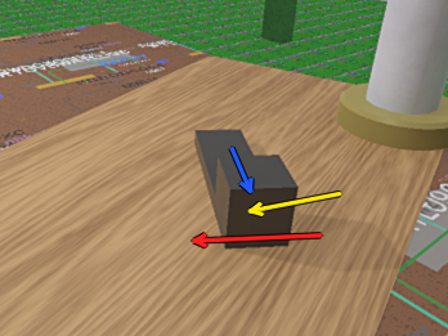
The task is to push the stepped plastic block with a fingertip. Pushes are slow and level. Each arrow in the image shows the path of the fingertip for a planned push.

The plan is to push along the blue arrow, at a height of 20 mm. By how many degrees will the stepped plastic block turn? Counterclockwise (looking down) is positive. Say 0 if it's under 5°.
0
